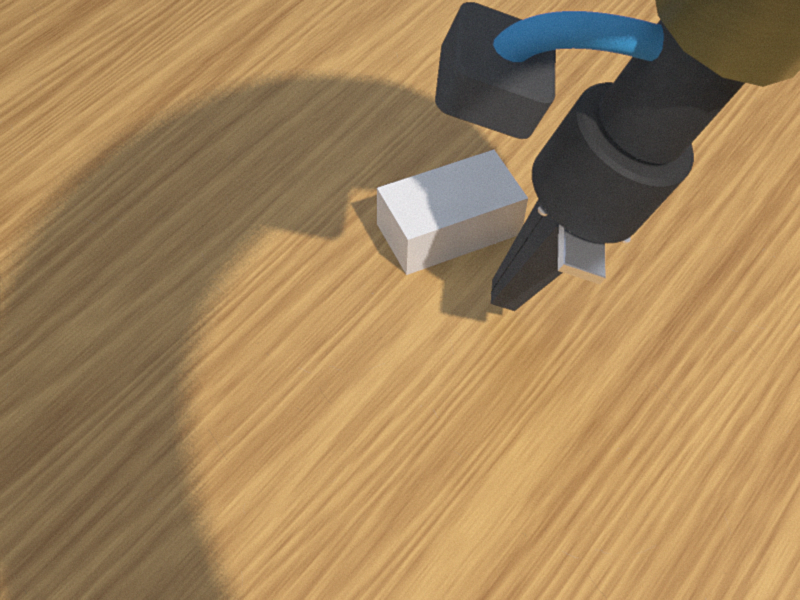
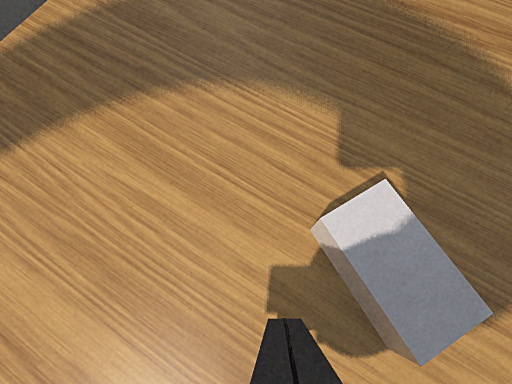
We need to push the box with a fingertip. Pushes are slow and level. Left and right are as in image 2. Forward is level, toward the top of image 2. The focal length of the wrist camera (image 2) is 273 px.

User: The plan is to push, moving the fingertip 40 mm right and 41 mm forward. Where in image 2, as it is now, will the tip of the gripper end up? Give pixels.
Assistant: (359, 244)

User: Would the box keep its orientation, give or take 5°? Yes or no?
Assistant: No

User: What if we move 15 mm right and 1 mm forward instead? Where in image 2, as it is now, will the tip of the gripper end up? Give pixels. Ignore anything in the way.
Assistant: (315, 329)
